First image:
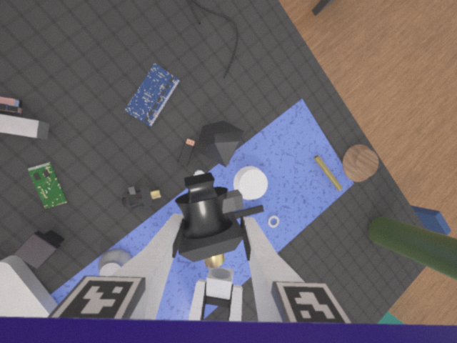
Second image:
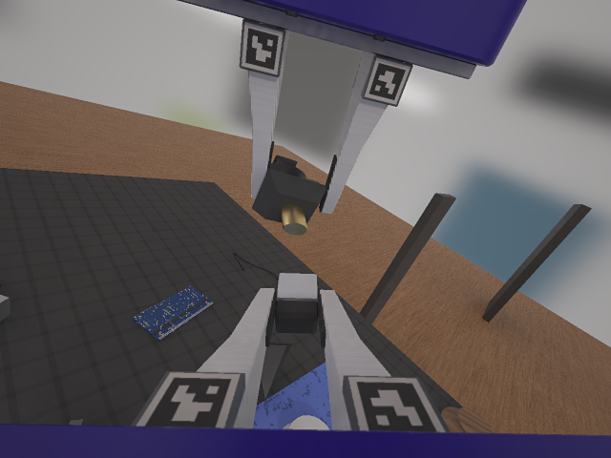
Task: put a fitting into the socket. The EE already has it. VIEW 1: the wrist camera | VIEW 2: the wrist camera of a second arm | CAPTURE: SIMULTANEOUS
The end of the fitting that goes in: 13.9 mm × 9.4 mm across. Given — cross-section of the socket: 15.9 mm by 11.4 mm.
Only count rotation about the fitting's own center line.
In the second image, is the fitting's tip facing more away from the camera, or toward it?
toward
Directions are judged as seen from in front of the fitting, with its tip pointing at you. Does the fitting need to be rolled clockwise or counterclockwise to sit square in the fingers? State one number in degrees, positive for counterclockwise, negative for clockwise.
13.0
